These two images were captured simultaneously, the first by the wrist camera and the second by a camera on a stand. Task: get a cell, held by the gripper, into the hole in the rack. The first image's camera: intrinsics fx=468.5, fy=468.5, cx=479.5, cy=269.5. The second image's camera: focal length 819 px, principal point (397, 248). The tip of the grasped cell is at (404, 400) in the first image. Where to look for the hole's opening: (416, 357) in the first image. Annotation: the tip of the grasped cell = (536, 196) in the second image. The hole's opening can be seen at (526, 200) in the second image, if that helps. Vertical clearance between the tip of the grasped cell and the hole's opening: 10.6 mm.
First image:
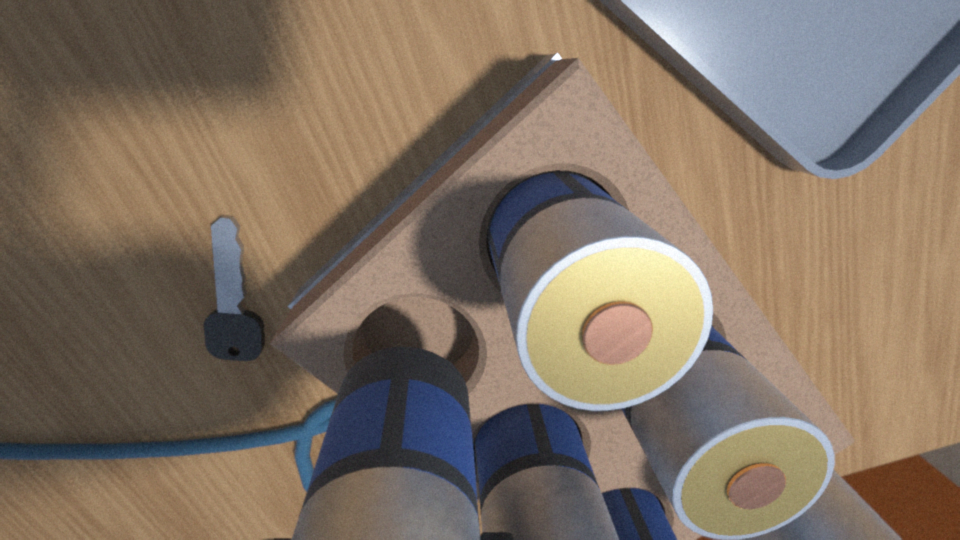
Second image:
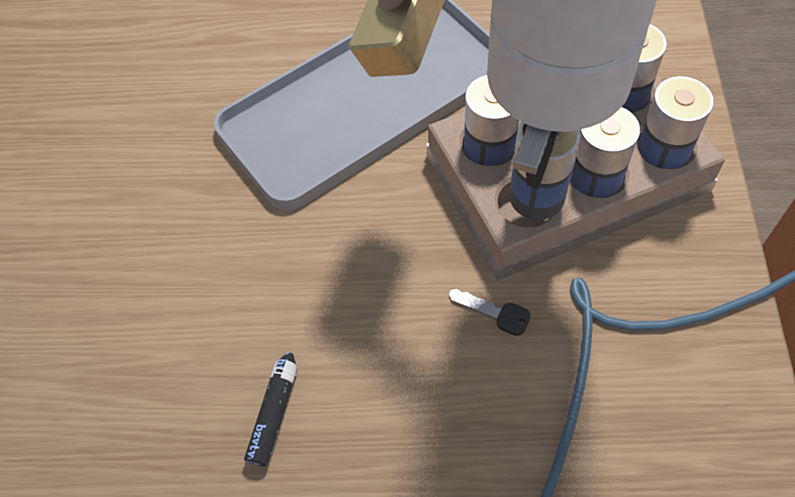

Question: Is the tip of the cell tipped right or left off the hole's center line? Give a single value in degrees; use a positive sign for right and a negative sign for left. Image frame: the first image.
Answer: 0
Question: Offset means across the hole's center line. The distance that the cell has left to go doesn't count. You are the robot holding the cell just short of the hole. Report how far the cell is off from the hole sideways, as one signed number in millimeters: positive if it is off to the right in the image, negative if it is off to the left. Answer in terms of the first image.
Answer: -1.9 mm
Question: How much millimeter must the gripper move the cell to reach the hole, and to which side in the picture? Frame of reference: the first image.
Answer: 1.9 mm to the right
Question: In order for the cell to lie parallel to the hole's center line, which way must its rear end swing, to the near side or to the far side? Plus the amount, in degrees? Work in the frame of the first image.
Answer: 0°
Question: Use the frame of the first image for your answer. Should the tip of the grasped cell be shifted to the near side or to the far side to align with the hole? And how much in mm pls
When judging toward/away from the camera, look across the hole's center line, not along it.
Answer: Near side, 6.3 mm
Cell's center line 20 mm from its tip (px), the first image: (397, 460)
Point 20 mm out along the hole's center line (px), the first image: (411, 405)
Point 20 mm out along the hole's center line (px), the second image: (529, 181)
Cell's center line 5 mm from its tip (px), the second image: (537, 191)
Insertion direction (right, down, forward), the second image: [0.04, 0.49, 0.87]
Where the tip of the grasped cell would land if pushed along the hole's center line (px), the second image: (535, 206)
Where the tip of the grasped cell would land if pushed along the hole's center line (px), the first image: (407, 375)
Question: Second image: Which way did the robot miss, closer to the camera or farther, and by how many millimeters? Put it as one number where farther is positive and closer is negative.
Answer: -3.3 mm
